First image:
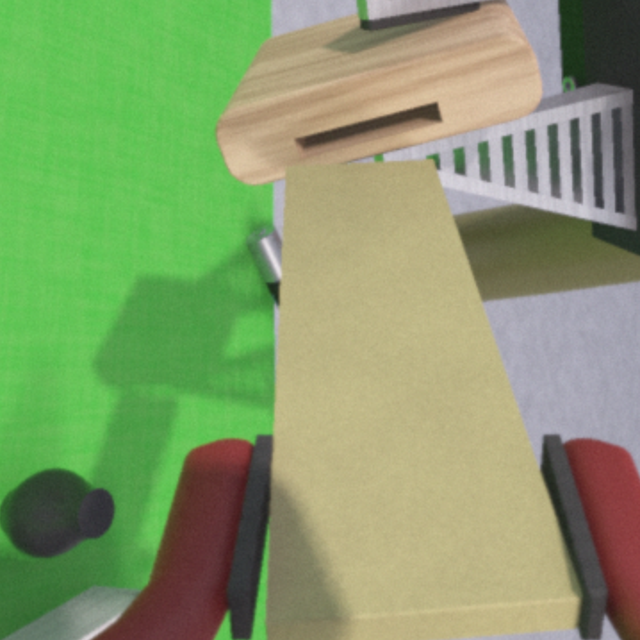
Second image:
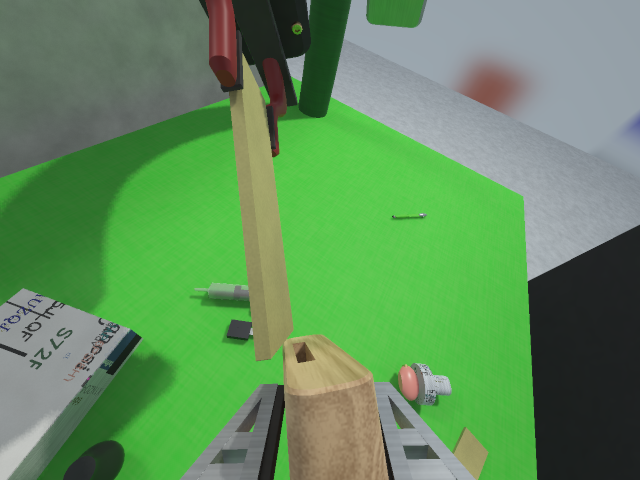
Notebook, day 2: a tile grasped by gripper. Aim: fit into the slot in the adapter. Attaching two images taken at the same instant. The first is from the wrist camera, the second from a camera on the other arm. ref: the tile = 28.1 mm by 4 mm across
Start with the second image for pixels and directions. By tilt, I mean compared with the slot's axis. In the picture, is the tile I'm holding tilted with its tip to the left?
No
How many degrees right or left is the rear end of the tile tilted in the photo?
3° left.
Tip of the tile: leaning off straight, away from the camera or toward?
Away
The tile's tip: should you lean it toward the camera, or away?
toward
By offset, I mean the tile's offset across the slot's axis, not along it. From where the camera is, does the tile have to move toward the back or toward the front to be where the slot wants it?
front
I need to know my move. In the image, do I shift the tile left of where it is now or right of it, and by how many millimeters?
Right of it, 7 mm
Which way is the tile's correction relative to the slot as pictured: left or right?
Right
